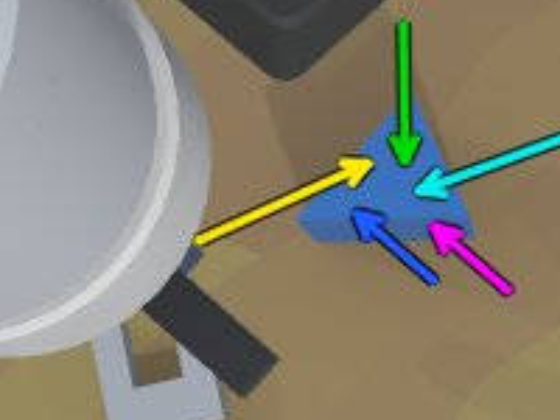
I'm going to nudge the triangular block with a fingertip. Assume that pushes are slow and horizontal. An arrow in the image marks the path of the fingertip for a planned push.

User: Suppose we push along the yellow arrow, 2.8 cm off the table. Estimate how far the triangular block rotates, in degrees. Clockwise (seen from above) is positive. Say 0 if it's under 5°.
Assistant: 0
